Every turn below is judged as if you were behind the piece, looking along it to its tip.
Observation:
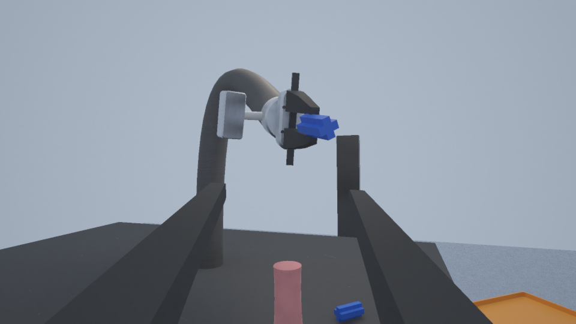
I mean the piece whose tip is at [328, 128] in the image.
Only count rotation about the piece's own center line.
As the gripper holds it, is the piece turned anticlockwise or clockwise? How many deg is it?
clockwise, 25°
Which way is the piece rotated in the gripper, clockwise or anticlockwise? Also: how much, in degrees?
clockwise, 25°
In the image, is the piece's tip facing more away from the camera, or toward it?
toward
